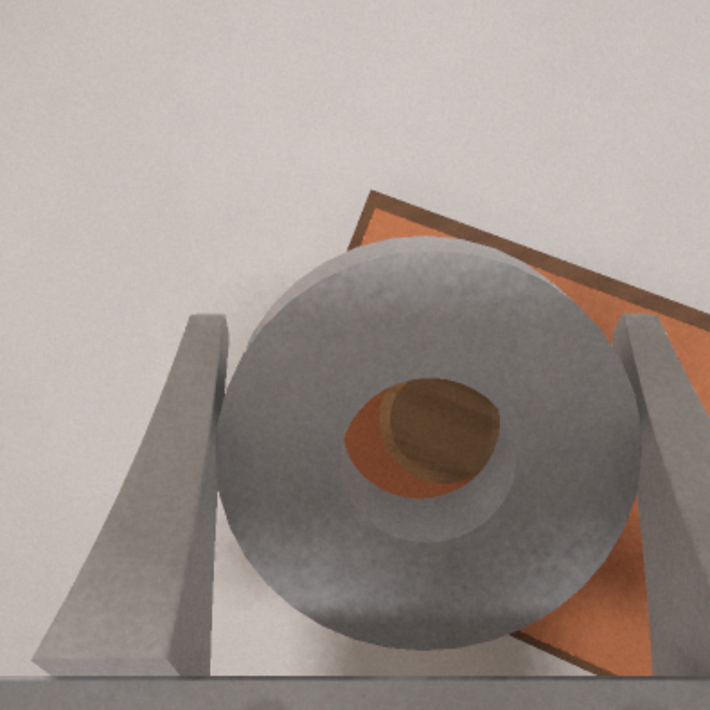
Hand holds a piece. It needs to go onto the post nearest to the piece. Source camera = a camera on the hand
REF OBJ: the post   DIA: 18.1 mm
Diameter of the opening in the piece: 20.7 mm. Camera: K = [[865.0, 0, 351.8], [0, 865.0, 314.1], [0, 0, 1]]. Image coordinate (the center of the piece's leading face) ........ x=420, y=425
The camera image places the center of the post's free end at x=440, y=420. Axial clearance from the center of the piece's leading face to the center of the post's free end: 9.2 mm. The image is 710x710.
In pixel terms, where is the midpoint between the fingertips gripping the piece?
x=422, y=324
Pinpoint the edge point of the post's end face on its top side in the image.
x=440, y=369
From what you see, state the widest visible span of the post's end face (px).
103 px
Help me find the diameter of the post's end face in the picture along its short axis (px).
101 px
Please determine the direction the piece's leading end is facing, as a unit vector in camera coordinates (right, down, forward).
[0.00, -0.23, 0.97]
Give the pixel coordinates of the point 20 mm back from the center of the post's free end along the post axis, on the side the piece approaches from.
x=426, y=434
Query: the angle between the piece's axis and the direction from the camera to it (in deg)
21°
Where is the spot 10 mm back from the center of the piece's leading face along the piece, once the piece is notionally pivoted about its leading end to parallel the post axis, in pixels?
x=411, y=432
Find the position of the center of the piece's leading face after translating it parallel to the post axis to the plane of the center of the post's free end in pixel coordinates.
x=427, y=420
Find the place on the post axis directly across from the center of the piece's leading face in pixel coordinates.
x=434, y=426
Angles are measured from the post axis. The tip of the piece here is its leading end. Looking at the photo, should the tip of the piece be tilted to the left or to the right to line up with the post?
To the right.
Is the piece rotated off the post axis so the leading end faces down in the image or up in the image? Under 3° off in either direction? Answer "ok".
up
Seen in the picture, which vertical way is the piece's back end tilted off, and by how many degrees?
Down, 16°
